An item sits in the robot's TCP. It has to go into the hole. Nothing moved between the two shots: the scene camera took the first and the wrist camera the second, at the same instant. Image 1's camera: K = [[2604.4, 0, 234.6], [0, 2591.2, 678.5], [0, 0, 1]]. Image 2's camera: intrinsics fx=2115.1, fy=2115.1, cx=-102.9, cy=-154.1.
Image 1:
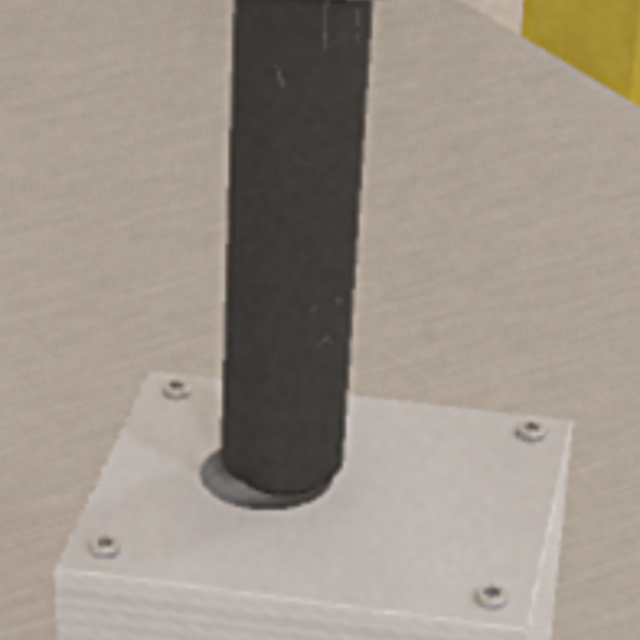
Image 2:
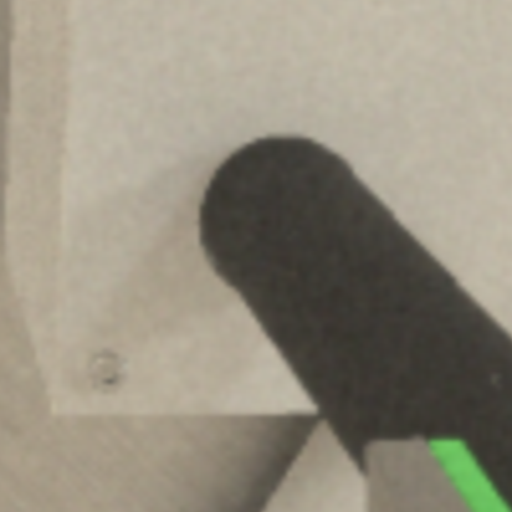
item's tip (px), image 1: (281, 468)
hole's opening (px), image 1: (266, 473)
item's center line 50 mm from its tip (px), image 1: (296, 147)
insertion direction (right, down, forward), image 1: [-0.01, 0.80, 0.60]
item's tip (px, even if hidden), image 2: (274, 205)
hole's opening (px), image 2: (283, 220)
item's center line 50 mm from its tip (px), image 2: (437, 406)
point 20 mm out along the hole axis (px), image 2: (333, 295)
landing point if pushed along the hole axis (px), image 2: (273, 204)
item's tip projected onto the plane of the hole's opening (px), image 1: (281, 471)

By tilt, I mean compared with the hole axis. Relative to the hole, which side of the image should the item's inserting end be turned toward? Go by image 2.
Right

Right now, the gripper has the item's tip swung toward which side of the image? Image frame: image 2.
Left

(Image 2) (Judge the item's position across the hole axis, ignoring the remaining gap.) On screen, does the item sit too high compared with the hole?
Yes

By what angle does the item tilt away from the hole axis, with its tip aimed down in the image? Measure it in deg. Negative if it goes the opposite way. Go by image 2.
1

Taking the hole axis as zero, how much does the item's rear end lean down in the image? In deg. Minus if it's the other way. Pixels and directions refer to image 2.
-1

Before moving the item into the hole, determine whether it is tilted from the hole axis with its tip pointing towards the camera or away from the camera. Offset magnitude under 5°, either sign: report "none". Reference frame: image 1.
none
